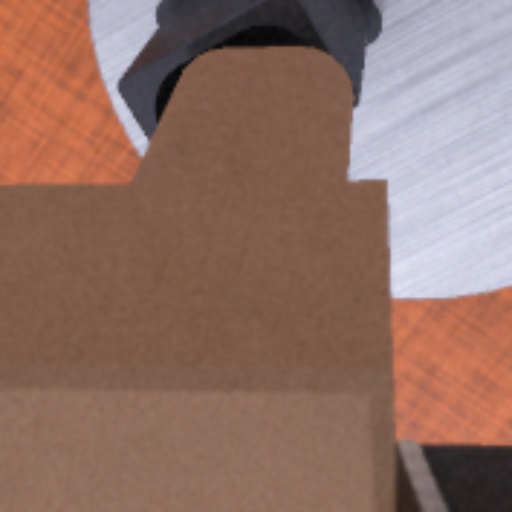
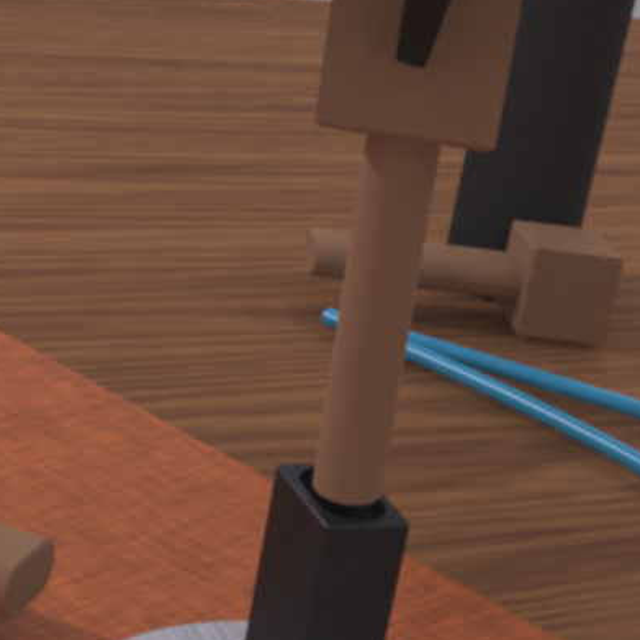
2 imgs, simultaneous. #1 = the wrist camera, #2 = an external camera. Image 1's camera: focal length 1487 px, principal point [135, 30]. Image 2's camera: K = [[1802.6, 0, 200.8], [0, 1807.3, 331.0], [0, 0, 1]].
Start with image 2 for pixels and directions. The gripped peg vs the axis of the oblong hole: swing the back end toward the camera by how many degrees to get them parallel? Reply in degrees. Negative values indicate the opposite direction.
-0.8

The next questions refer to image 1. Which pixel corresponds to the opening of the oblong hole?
[236, 93]

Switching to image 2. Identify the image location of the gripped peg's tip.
[348, 481]

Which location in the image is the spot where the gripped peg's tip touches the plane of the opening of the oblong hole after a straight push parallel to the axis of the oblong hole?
[344, 502]

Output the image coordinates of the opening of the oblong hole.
[342, 493]

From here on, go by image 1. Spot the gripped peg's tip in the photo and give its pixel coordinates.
[264, 97]

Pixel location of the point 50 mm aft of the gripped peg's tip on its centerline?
[220, 262]

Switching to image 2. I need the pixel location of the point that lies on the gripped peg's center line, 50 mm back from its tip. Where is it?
[390, 225]

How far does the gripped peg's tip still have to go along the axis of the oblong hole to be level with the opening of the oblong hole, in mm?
4.4 mm

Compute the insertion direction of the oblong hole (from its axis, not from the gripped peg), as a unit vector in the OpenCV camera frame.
[-0.15, 0.93, 0.35]

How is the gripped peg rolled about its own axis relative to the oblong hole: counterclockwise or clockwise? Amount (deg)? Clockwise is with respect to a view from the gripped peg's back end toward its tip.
Clockwise, 27.9 degrees

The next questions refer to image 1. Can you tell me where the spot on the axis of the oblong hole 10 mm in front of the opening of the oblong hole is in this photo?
[227, 116]

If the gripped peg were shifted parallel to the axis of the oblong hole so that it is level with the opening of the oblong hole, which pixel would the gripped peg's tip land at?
[267, 87]

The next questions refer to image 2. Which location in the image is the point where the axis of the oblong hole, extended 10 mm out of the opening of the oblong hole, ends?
[351, 445]

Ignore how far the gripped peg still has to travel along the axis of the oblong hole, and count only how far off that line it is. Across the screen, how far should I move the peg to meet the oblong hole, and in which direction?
0.7 mm to the left

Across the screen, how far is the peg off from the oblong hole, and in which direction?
0.7 mm to the right

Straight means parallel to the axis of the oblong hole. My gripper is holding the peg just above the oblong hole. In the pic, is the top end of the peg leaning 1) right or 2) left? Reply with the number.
2

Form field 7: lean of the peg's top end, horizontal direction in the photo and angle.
Left, 1.8°

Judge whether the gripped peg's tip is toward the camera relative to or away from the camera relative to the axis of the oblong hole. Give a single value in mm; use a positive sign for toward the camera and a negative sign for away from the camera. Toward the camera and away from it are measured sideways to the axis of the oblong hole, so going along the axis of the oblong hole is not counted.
3.9

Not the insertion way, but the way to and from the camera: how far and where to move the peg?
3.9 mm farther from the camera

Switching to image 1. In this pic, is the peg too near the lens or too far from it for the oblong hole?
Too near

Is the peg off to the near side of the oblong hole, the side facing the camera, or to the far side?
near

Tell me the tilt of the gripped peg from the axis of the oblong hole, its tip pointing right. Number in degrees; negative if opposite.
-1.4

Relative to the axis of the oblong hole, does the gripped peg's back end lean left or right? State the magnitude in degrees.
Right, 1.4 degrees
